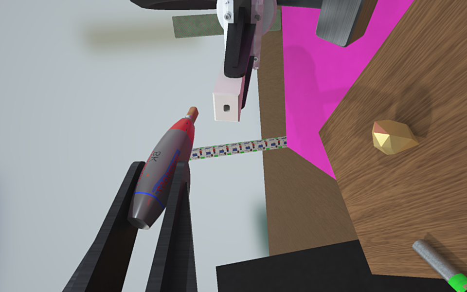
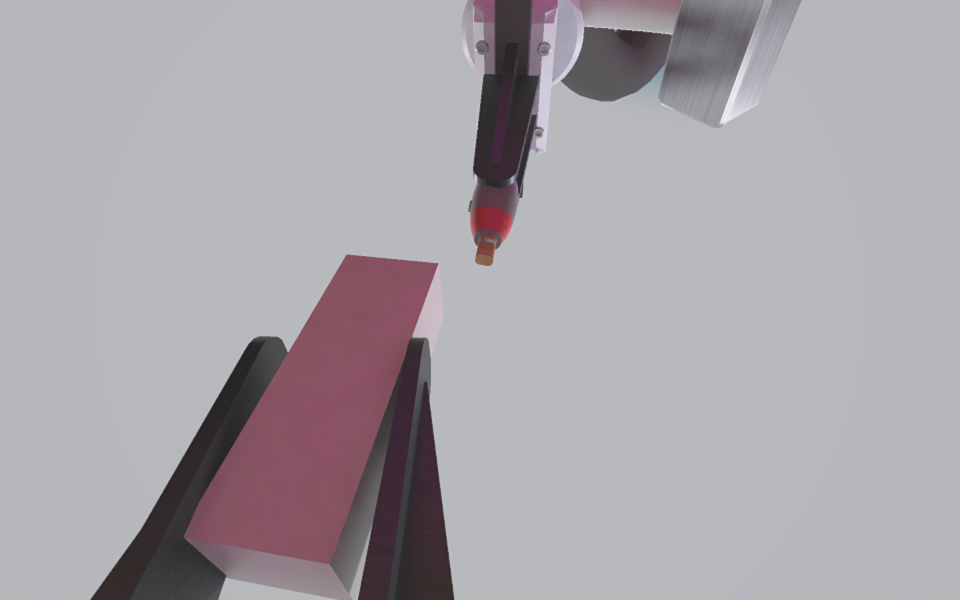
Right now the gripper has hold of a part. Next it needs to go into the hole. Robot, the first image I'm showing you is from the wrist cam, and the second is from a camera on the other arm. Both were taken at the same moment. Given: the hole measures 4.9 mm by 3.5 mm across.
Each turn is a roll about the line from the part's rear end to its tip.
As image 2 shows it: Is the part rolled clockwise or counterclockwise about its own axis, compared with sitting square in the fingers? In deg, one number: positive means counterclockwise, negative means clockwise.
-10

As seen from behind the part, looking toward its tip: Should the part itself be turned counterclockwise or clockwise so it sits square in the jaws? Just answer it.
Clockwise

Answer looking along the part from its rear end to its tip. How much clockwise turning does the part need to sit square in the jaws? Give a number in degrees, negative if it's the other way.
10

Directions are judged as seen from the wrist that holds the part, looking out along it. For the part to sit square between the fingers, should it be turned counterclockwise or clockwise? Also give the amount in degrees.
Clockwise, 10°
